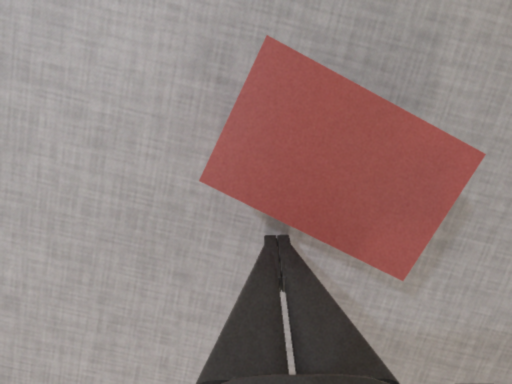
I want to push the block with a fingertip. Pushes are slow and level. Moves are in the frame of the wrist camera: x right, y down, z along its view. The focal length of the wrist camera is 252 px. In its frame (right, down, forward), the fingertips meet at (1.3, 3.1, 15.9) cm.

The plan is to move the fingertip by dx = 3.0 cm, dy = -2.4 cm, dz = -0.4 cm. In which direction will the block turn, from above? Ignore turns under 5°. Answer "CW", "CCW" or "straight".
CCW

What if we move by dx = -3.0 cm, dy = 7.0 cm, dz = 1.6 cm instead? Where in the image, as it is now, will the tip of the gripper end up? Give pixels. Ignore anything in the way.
(231, 338)

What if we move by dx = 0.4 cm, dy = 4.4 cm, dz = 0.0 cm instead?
(282, 310)

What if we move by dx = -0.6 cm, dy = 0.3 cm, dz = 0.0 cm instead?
(267, 246)

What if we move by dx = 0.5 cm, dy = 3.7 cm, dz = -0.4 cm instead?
(285, 302)
